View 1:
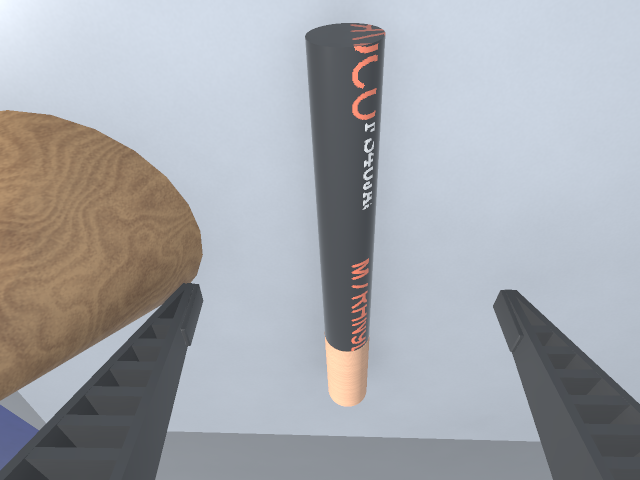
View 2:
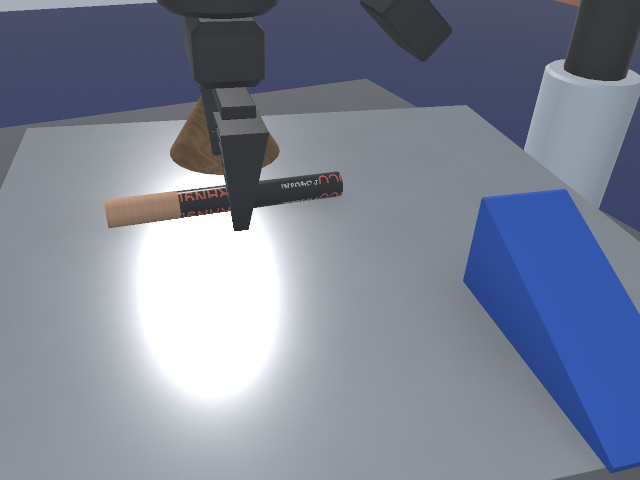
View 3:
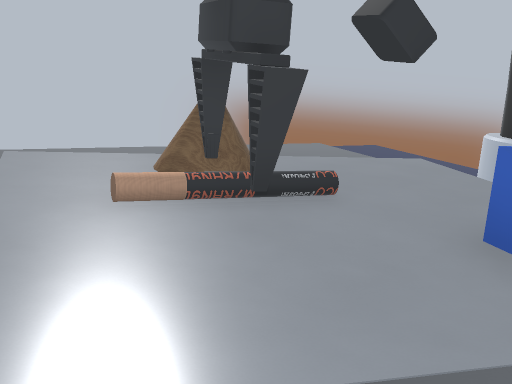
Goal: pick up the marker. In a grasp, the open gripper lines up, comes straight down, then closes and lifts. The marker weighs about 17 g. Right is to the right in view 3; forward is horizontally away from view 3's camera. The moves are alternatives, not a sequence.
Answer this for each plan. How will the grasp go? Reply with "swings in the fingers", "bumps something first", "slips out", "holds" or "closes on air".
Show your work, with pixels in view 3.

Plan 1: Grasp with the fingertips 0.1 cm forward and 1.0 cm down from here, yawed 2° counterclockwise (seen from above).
Open fingertips: [209, 172] and [257, 206]
Their height above the table: 0.6 cm
Way in: clear.
The fingers overlap it by 1.0 cm from their tips.
Width at the pads: 1.5 cm
Once gripped, the pads press on it head-on.
Weight: about 17 g
Center of mass: [230, 184], 0.0 cm horizontally from the middle of where it's gripped
The pads can hold that.
Answer: holds

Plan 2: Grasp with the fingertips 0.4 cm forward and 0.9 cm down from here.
Open fingertips: [212, 170] and [255, 204]
Their height above the table: 0.7 cm
Way in: a finger hits the cone at [215, 165].
Answer: bumps something first

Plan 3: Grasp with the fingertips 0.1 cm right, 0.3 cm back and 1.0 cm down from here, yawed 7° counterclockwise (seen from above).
Open fingertips: [205, 173] and [266, 208]
Their height above the table: 0.6 cm
Way in: clear.
The fingers overlap it by 1.0 cm from their tips.
Width at the pads: 1.6 cm
Once gripped, the pads press on it head-on.
Weight: about 17 g
Center of mass: [230, 184], 0.0 cm horizontally from the middle of where it's gripped
The pads can hold that.
Answer: holds

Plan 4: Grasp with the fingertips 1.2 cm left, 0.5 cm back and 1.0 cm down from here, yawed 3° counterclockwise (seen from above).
Open fingertips: [188, 172] and [236, 207]
Their height above the table: 0.6 cm
Way in: clear.
The fingers overlap it by 1.0 cm from their tips.
Width at the pads: 1.5 cm
Once gripped, the pads press on it head-on.
Weight: about 17 g
Center of mass: [230, 184], 1.3 cm horizontally from the middle of where it's gripped
The pads can hold that.
Answer: holds

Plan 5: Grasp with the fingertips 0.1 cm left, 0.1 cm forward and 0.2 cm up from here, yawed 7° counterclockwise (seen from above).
Open fingertips: [203, 154] and [263, 184]
Their height above the table: 1.8 cm
Way in: clear.
Between the pads: nothing. They close 0.2 cm short of it.
Answer: closes on air
